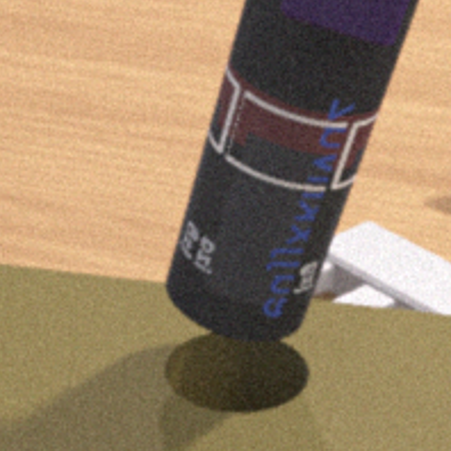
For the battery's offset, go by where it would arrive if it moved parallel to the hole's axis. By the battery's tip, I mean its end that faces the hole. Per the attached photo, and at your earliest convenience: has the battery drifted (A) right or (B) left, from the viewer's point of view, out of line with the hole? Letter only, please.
B
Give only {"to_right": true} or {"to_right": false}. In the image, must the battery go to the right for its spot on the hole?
{"to_right": true}
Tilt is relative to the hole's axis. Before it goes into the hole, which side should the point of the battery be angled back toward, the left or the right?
It should be angled back toward the right.
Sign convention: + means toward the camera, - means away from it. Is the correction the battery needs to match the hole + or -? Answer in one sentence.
The correction is +.
